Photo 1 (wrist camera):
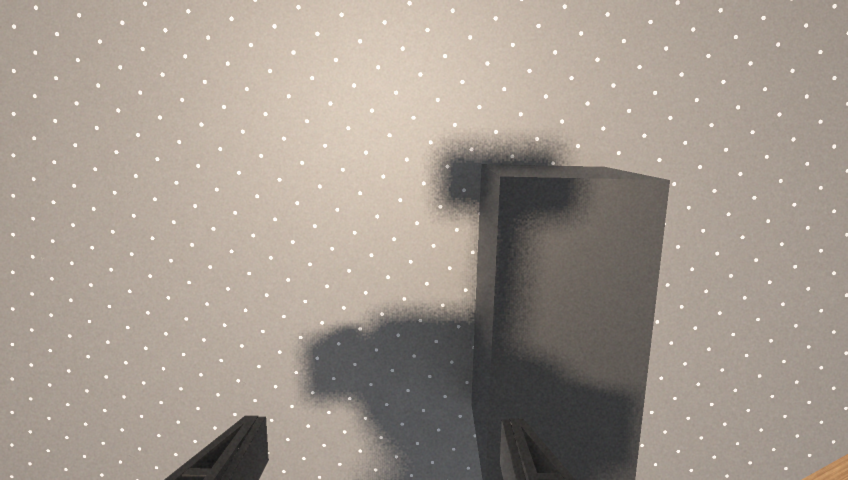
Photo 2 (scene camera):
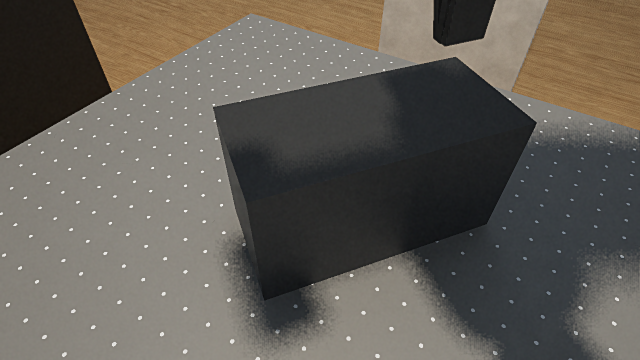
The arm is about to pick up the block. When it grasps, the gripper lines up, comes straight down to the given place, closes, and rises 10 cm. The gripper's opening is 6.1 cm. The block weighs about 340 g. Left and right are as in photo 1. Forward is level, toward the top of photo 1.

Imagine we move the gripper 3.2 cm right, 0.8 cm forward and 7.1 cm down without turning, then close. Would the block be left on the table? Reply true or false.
true

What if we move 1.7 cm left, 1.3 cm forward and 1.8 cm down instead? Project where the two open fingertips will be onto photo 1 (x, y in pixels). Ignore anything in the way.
(225, 360) and (434, 362)

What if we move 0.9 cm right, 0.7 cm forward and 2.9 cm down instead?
(322, 364) and (517, 366)

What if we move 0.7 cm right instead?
(294, 438) and (527, 441)
